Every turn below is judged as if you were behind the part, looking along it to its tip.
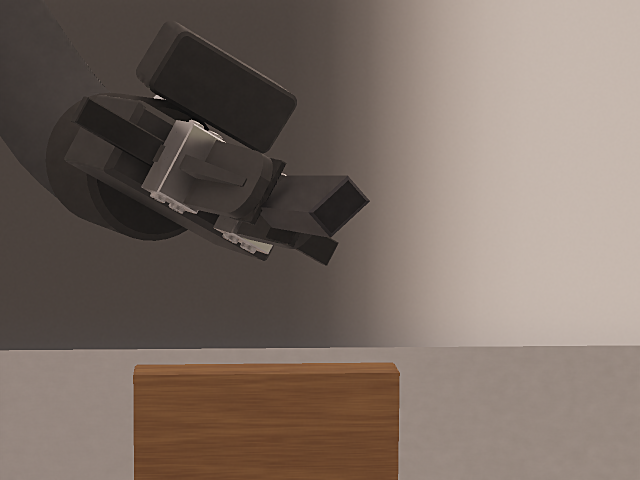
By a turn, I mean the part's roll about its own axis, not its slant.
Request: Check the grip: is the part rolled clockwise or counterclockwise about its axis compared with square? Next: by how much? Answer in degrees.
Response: Counterclockwise, 19.4 degrees
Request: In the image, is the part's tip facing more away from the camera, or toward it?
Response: Toward
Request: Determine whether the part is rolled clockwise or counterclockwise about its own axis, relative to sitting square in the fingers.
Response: Counterclockwise
